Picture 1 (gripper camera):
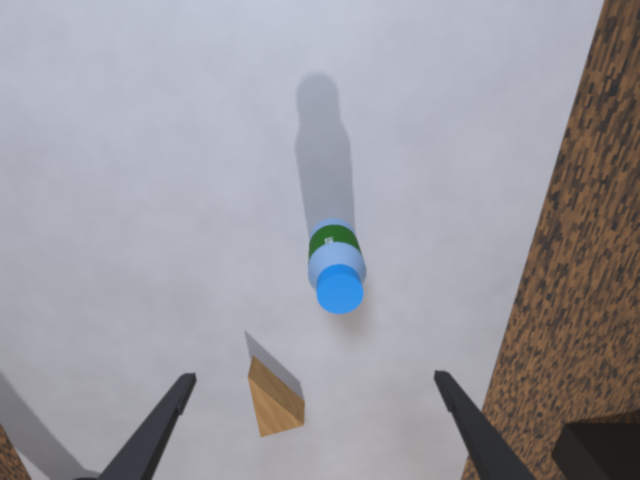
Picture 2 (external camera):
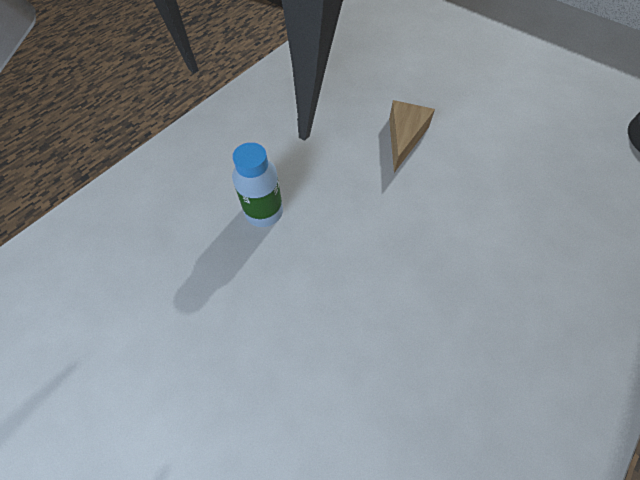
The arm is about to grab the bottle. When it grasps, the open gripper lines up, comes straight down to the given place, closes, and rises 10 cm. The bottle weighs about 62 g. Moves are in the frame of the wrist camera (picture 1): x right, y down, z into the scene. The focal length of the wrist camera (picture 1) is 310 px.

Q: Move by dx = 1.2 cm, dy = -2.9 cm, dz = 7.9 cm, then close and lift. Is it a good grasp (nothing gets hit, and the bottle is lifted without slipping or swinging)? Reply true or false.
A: true

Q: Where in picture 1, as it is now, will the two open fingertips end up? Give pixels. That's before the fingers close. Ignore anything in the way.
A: (262, 279) and (407, 278)

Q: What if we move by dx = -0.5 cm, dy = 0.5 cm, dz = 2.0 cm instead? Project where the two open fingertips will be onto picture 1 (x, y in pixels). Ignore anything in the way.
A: (202, 368) and (407, 366)

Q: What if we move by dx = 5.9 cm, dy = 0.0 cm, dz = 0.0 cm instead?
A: (343, 376) and (578, 374)

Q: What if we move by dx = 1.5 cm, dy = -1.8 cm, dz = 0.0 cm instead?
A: (233, 332) and (470, 330)

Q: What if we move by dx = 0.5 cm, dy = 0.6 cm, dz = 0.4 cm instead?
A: (211, 387) and (442, 384)

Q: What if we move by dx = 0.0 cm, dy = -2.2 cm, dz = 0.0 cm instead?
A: (196, 320) and (433, 318)

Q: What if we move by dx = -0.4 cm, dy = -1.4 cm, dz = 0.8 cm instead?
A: (195, 336) and (418, 334)

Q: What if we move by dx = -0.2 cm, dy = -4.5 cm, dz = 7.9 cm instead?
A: (241, 255) and (387, 254)

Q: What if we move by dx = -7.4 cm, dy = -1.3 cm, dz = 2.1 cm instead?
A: (57, 329) and (261, 327)
